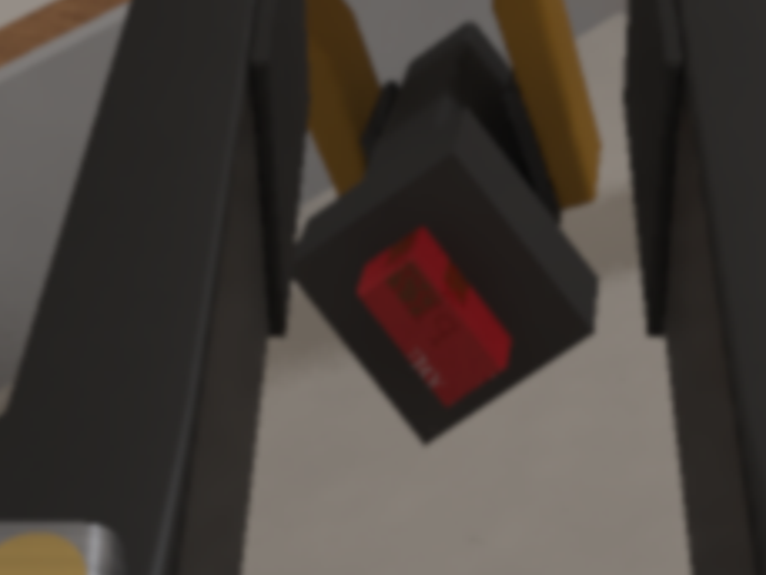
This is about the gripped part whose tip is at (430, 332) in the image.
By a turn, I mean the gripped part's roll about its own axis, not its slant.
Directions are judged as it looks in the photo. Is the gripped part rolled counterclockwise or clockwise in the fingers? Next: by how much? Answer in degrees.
19° counterclockwise
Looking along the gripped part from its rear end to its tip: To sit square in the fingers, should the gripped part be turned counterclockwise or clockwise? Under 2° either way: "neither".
counterclockwise
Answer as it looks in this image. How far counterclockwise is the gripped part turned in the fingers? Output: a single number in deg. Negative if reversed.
19
